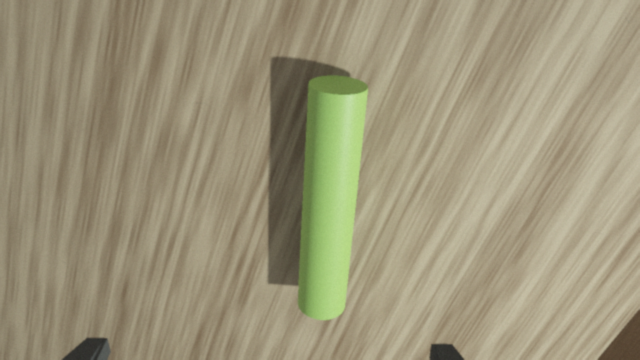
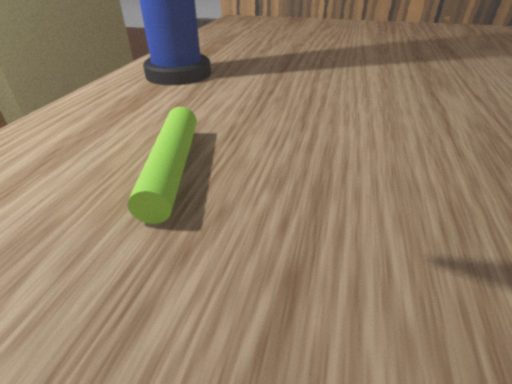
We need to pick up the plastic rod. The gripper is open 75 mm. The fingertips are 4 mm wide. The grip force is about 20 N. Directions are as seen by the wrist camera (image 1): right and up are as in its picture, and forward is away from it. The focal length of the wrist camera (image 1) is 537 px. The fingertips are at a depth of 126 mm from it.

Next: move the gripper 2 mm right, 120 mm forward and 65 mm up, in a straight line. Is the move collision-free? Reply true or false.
true

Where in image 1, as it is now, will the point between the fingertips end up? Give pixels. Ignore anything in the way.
(298, 123)

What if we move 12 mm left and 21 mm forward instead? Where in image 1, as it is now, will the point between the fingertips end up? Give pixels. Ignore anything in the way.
(233, 324)

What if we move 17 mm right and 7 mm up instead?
(342, 318)

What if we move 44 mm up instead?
(269, 161)
